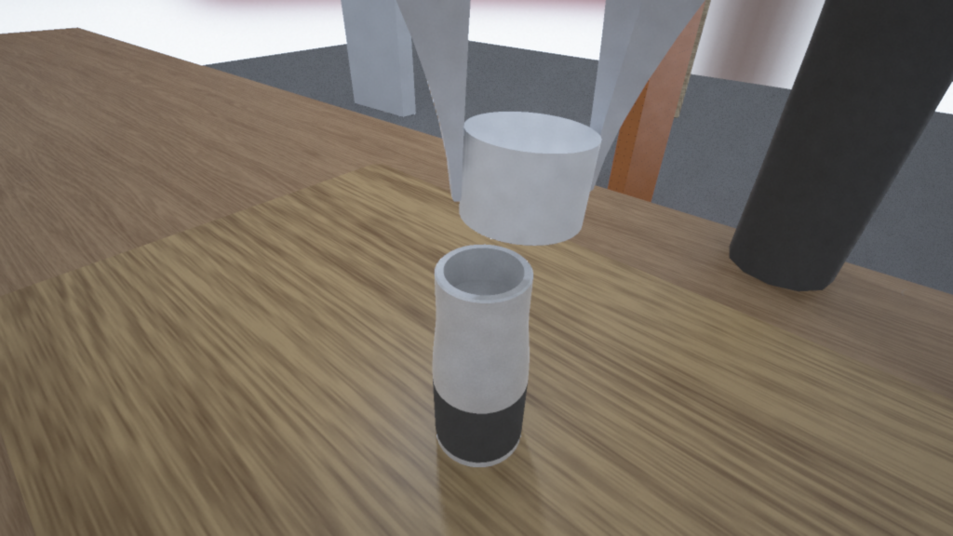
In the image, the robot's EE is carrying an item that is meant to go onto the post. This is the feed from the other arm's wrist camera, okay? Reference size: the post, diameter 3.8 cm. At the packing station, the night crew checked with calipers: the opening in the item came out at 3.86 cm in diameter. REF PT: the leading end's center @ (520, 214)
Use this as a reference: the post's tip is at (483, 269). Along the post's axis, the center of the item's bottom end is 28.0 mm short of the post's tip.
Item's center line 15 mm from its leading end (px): (526, 172)
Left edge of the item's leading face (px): (459, 208)
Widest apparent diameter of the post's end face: 95 px
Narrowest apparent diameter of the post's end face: 55 px
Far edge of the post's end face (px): (486, 244)
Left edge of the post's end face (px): (436, 267)
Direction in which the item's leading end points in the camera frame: [-0.07, 0.83, 0.55]
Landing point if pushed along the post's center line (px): (514, 281)

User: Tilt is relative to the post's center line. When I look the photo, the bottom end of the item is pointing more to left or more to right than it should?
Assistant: left

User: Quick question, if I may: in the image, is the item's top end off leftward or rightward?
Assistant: It is off 2.9° rightward.

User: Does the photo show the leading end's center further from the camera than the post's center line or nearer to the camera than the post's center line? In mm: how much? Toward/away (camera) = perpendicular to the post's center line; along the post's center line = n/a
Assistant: 6 mm nearer

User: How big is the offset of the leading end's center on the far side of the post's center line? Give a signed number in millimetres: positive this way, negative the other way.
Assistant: -6

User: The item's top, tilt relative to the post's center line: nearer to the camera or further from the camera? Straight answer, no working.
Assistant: Further

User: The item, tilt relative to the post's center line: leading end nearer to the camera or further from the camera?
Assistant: Nearer
